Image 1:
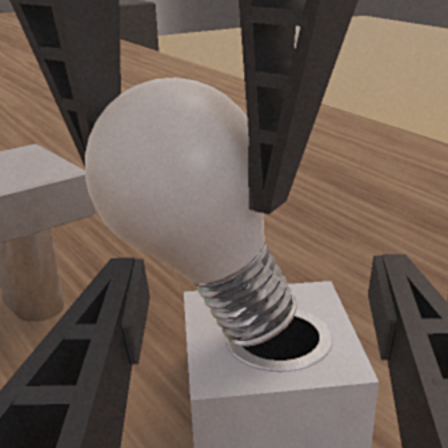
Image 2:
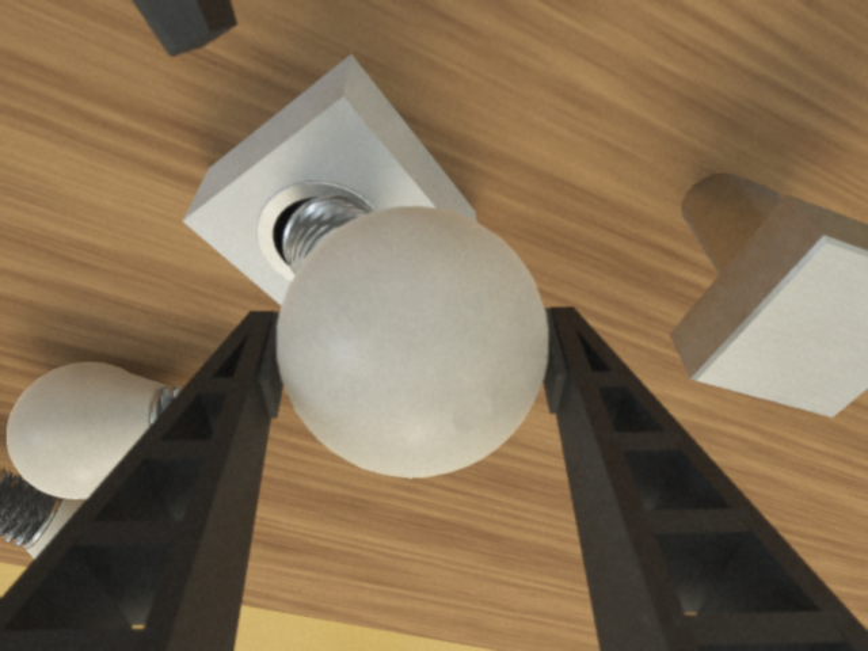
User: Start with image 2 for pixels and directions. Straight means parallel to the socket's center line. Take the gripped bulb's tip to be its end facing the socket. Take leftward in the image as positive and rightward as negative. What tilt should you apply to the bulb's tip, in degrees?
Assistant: -18.0°
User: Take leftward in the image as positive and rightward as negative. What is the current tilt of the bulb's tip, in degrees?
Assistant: 18.0°
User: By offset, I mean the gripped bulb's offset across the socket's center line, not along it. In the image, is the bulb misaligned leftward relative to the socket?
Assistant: No
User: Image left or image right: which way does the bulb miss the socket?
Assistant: Image right
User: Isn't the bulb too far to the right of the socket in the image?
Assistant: Yes
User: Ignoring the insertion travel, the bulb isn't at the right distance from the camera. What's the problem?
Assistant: It's too close to the camera.
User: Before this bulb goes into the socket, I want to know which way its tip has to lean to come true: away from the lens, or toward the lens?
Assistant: Toward the lens
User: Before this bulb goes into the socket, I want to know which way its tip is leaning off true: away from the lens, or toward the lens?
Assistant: Away from the lens
